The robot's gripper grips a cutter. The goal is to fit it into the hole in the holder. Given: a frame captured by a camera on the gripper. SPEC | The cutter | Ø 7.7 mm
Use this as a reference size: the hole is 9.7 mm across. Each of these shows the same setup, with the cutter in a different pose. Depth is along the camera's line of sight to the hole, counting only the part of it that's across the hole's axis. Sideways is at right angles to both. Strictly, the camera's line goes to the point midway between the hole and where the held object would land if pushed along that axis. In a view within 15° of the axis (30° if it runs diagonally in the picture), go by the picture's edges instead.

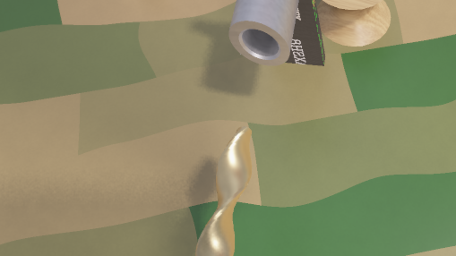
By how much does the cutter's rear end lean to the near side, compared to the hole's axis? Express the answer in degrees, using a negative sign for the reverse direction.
-2

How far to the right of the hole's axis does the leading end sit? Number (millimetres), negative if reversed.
0.3

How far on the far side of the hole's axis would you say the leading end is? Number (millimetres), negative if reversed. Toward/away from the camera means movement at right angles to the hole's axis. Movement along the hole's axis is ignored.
-2.3
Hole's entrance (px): [260, 45]
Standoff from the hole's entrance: 28.7 mm

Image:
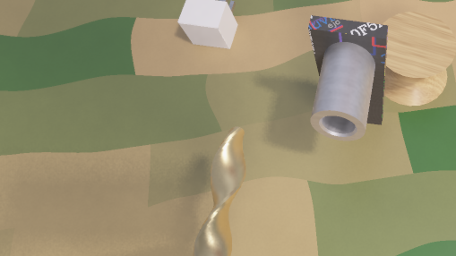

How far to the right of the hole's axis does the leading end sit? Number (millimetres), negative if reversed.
-24.9

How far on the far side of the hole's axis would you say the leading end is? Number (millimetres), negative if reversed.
-0.6
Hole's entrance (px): [338, 126]
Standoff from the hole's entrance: 10.8 mm

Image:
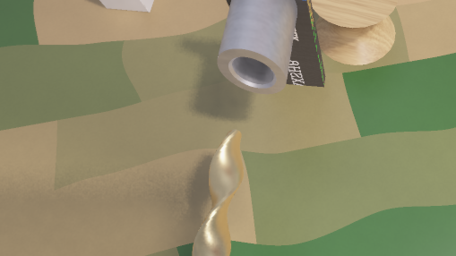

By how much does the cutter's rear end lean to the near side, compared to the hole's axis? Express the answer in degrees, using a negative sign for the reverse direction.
3

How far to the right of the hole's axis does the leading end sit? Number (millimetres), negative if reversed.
-1.5

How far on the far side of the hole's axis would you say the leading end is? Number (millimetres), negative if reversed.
8.6
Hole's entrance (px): [252, 73]
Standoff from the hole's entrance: 14.0 mm

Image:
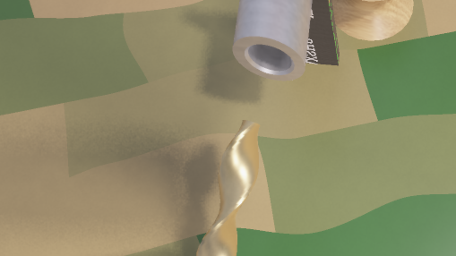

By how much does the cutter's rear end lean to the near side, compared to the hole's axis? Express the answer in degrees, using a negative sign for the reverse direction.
-18

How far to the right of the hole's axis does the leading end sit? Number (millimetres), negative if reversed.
-2.2

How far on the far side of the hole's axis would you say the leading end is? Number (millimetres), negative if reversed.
-3.7
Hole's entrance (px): [270, 60]
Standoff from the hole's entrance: 17.7 mm
